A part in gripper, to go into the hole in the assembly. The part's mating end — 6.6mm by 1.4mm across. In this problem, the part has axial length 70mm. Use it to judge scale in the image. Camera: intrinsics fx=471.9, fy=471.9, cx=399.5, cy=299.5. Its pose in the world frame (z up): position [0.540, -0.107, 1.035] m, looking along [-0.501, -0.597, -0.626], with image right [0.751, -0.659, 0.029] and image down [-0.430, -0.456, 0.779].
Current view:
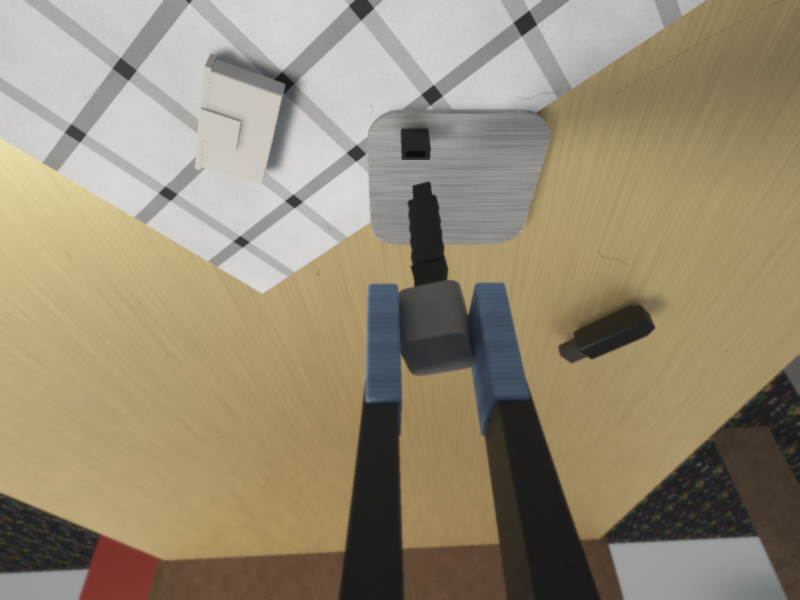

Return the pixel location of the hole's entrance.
[416, 154]
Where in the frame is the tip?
[421, 184]
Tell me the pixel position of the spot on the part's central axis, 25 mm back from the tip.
[426, 233]
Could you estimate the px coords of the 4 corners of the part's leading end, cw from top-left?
[411, 185], [430, 180], [431, 184], [412, 188]
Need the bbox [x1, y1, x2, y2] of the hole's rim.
[405, 151, 426, 156]
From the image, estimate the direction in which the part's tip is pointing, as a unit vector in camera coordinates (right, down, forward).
[-0.03, -0.77, 0.64]
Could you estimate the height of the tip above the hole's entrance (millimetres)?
10.9
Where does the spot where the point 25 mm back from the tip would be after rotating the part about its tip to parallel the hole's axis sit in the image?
[426, 234]
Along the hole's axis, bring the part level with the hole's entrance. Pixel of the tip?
[419, 166]
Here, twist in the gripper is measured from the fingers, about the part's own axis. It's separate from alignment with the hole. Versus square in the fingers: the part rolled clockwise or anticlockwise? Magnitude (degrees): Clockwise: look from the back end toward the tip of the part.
16.6 deg anticlockwise
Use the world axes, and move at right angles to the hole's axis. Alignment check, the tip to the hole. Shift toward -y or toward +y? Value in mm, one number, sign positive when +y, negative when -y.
4.7
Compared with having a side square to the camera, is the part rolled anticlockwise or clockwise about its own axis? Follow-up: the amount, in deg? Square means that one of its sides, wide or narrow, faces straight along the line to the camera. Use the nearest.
9.2 deg anticlockwise
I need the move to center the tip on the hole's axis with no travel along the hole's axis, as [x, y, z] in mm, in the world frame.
[2.2, 4.7, 0.0]
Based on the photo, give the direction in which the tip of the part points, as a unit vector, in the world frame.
[-0.01, -0.01, -1.00]
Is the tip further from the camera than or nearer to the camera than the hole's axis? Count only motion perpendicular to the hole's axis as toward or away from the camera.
further
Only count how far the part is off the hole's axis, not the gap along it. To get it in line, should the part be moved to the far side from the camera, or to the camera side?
To the camera side, 5.1 mm.
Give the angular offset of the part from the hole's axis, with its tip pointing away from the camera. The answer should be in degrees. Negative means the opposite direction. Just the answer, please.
1.0
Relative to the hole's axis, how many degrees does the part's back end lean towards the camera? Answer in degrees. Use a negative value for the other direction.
1.0
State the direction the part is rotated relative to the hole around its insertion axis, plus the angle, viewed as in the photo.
counterclockwise, 16.6°
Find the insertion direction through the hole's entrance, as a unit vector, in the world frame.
[0.00, 0.00, -1.00]
